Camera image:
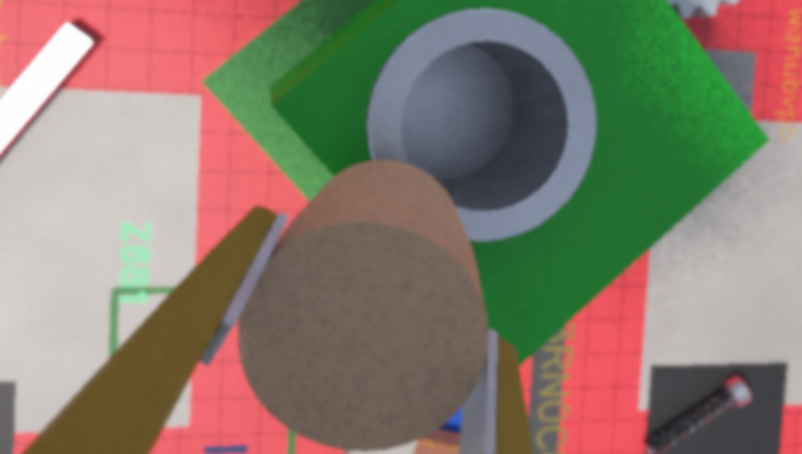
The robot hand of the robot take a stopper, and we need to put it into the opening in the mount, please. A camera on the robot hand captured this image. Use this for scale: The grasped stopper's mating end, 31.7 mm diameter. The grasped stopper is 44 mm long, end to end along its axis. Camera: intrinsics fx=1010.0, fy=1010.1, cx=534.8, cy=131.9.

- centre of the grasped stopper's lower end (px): [384, 232]

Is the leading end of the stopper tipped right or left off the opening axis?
right

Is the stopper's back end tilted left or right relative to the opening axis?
left

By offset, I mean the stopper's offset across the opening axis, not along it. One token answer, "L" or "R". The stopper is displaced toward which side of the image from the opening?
L

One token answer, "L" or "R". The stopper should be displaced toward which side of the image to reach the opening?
R

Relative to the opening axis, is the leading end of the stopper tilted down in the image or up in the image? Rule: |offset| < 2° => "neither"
up
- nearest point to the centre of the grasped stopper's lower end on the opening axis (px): [494, 130]
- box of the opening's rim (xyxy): [401, 41, 567, 210]
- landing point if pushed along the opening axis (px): [379, 225]
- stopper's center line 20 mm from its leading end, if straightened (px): [398, 257]
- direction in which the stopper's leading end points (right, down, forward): [-0.08, -0.24, 0.97]

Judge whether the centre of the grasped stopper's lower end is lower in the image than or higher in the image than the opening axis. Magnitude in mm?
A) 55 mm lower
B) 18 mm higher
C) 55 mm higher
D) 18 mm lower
D

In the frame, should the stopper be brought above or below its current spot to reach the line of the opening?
Above
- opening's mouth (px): [486, 126]
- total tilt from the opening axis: 13°
